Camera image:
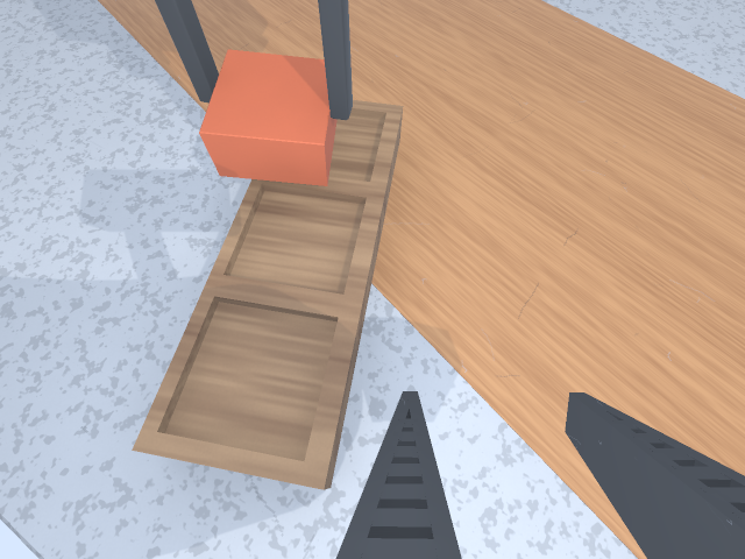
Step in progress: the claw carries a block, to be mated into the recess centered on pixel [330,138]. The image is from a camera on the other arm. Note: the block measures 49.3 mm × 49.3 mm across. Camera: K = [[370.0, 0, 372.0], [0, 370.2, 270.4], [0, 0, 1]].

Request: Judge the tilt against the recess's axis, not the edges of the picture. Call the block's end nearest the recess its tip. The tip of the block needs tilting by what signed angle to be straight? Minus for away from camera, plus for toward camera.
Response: +6°
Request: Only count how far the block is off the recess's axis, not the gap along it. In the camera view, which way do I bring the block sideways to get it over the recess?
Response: To the right
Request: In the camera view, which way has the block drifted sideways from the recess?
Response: To the left
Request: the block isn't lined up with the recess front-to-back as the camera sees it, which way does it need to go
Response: back, away from the camera
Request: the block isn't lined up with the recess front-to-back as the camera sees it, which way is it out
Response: forward, toward the camera
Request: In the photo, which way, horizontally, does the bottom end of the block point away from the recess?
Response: Left
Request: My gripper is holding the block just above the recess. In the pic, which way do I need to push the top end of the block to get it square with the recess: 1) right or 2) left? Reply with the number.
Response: 2
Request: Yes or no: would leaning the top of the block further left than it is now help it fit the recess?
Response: yes
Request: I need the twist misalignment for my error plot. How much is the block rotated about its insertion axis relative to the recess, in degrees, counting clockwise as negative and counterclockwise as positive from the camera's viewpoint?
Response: 6°
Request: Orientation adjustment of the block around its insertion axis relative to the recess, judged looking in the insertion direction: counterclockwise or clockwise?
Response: clockwise
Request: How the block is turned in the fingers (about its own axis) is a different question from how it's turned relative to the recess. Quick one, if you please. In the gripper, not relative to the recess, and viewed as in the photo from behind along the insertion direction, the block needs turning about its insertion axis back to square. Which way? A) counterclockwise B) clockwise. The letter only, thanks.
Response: B
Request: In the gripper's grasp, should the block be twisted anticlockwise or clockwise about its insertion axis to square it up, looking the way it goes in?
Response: Clockwise
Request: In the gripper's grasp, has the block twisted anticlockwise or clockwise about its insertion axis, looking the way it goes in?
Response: Anticlockwise
